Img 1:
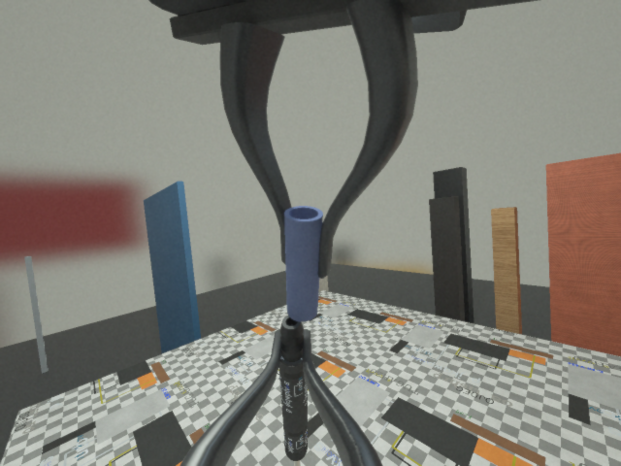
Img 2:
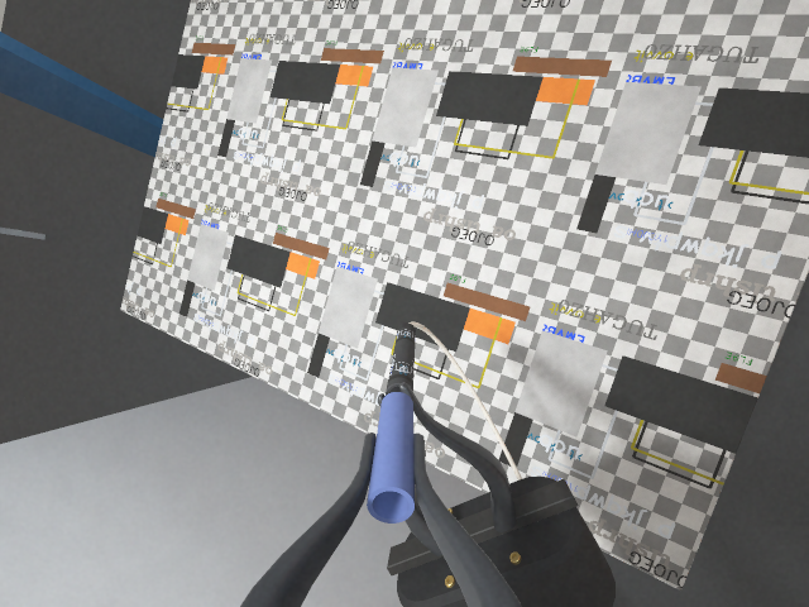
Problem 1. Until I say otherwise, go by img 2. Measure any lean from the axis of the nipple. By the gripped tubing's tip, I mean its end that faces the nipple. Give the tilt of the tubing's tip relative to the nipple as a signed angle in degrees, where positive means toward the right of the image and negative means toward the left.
-1.9°
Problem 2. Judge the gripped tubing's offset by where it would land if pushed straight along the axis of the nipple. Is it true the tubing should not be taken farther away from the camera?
No
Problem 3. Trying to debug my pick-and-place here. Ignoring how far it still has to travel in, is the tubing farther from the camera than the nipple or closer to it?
Closer
